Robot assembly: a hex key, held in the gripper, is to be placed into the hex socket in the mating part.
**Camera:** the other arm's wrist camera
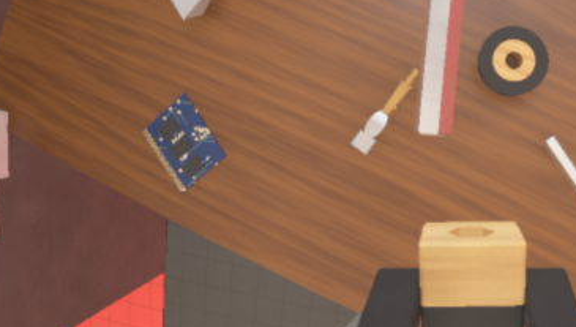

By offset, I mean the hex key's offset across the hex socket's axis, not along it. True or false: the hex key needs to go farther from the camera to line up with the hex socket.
False
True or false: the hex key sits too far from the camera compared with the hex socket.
True
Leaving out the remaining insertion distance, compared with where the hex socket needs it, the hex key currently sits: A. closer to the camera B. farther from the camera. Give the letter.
B
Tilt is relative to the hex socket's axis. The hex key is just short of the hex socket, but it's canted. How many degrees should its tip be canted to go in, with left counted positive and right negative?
-5°
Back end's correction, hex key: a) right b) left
b
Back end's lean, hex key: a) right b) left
a
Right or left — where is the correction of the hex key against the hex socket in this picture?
Right
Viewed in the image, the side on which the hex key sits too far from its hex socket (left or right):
Left
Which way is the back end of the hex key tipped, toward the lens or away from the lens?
Away from the lens
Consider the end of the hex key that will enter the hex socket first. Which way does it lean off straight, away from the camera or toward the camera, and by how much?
Toward the camera, 8°
